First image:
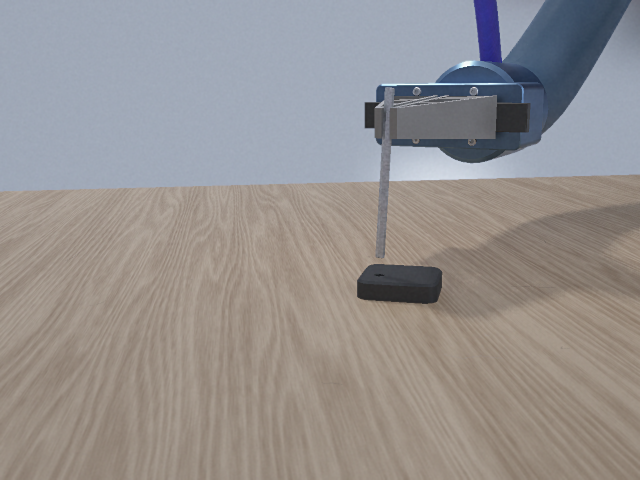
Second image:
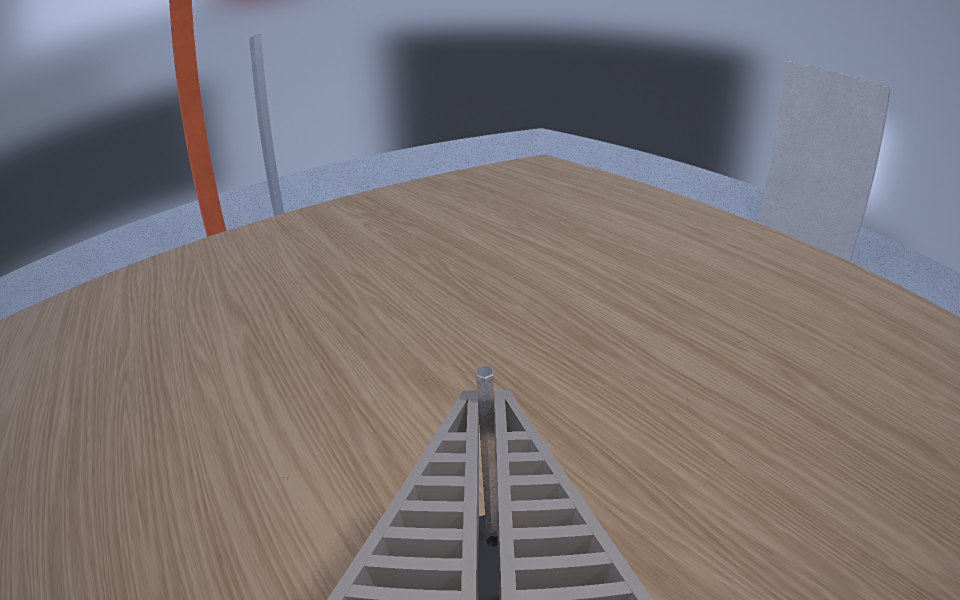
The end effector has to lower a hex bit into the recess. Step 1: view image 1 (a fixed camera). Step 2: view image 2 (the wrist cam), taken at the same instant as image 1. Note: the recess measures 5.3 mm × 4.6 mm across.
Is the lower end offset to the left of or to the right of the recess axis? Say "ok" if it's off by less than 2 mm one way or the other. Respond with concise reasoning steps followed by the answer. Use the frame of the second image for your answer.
Lower end at (491, 528), recess at (492, 540)
Gap along the axis ≈ 9.1 mm
Pushed straight in, it lands at (491, 539)
Its miss has a component of 1.2 px left
Scale that way ≈ 2.59 px/mm
Offset = 1.2 / 2.59 = 0.5 mm
Final answer: ok
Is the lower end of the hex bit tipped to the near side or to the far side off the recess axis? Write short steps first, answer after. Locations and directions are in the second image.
Lower end at (491, 528)
50 mm back along its center line: (488, 452)
If it were straight, that would be at (491, 443)
The difference has a component of 9.1 px to the near side
At about 2.59 px/mm, that's 9.1 / 2.59 = 3.5 mm
Its top leans asin(3.5 / 50) = 4° that way, so its lower end points to the far side
Final answer: Far side
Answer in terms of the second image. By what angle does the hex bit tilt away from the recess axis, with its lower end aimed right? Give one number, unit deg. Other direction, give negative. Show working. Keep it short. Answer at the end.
Lower end at (491, 528)
50 mm back along its center line: (488, 452)
If it were straight, that would be at (491, 443)
The difference has a component of 3.3 px left
At about 3.45 px/mm, that's 3.3 / 3.45 = 1.0 mm
Its top leans asin(1.0 / 50) = 1° that way, so its lower end points right
Final answer: 1
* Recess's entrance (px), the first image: (379, 274)
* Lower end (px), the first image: (379, 257)
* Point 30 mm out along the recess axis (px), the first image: (379, 215)
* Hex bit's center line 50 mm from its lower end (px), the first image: (385, 156)
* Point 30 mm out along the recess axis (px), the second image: (492, 499)
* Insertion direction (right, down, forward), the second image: [0.01, 0.85, 0.52]
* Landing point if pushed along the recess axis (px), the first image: (379, 275)
